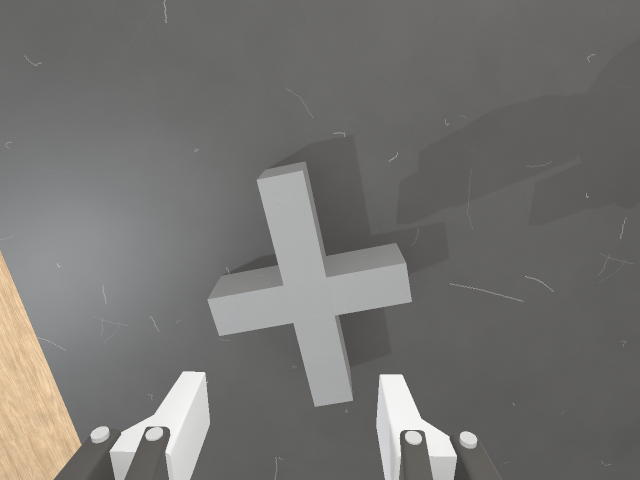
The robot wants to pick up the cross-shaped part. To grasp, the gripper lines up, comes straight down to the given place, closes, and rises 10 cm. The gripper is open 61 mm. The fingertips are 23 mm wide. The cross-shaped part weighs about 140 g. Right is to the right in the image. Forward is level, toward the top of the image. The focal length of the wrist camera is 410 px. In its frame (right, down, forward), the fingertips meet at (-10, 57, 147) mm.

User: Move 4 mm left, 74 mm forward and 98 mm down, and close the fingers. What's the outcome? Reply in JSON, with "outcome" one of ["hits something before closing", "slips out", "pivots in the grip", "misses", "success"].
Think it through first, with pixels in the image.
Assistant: Open fingertips: (237, 156) and (353, 157)
Their height above the table: 9 mm
Way in: clear.
The fingers overlap it by 22 mm from their tips.
Width at the pads: 23 mm
Once gripped, the pads press on it about 5° from head-on.
Weight: about 140 g
Center of mass: (310, 288), 67 mm horizontally from the middle of where it's gripped
The pads can hold that.
Answer: {"outcome": "success"}

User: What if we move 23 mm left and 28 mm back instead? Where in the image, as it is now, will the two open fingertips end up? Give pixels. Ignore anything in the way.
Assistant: (153, 458) and (313, 460)

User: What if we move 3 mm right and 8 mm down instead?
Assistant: (221, 383) and (382, 386)
